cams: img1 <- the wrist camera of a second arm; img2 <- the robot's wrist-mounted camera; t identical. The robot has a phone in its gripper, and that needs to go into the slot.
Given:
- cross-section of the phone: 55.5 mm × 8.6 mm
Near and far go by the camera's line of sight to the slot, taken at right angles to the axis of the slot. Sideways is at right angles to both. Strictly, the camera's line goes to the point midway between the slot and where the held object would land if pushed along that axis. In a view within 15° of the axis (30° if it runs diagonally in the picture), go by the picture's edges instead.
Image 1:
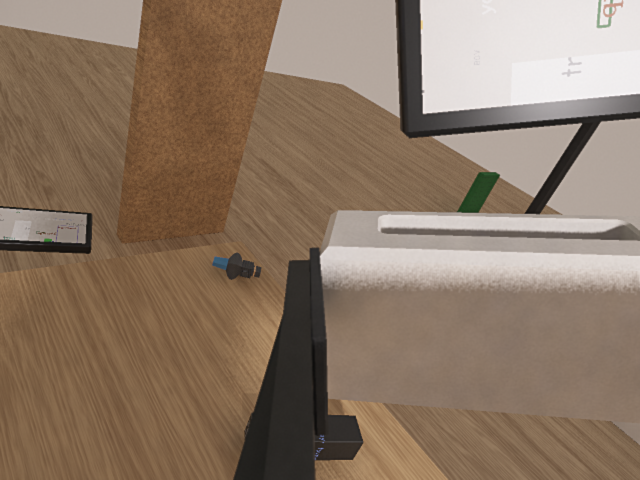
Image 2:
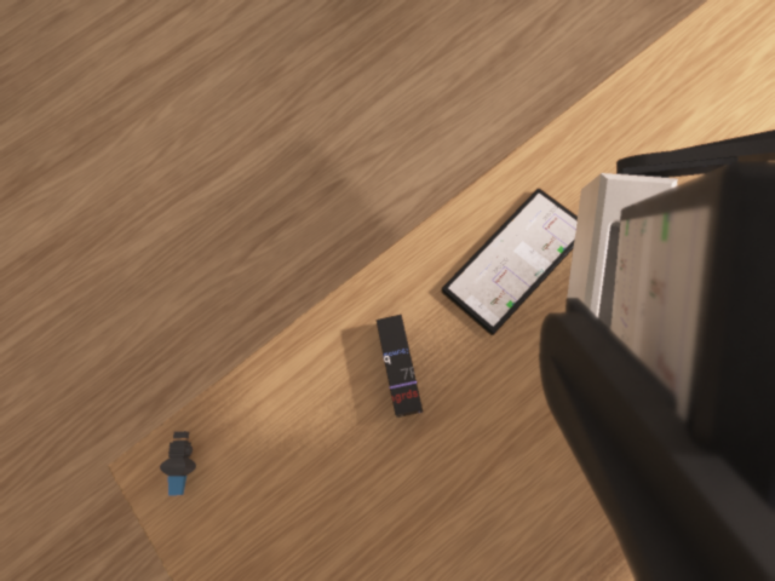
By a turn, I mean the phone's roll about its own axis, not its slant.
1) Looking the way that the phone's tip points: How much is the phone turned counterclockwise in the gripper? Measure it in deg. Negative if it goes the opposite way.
-5

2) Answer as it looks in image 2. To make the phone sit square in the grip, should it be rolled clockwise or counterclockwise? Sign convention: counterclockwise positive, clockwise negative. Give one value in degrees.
5

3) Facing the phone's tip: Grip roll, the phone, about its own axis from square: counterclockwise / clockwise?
Counterclockwise
